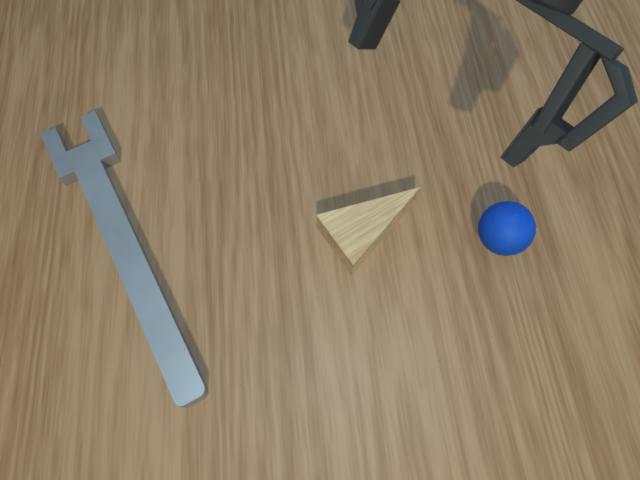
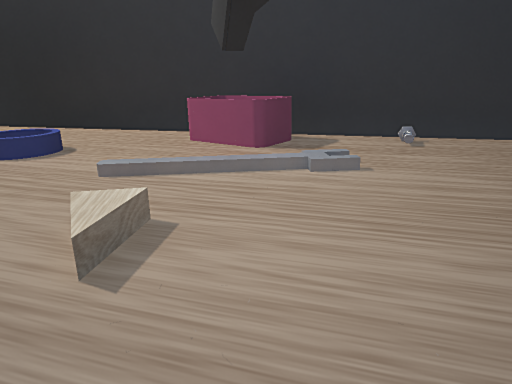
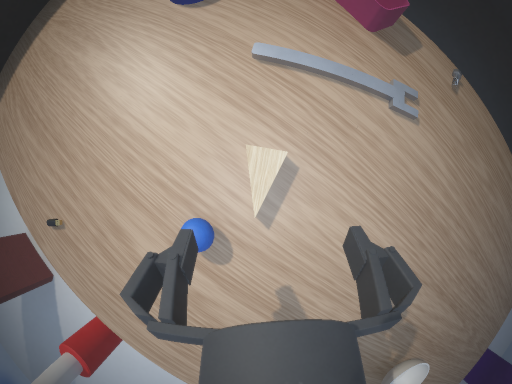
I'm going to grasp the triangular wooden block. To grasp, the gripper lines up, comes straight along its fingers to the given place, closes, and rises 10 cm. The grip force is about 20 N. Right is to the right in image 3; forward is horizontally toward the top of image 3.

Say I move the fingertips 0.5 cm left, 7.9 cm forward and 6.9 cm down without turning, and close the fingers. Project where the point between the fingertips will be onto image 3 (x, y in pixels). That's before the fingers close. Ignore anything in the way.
(262, 144)

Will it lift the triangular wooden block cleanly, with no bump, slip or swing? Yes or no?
No
